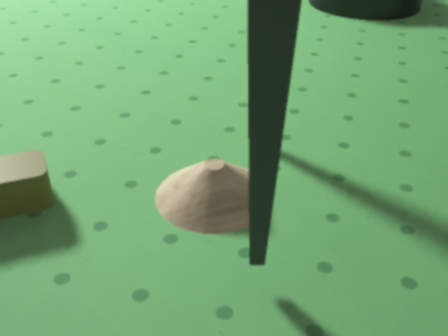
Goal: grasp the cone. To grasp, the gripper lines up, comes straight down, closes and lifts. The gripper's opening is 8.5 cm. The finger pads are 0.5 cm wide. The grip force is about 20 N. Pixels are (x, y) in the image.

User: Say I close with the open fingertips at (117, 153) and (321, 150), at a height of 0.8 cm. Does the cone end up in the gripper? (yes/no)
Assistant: no
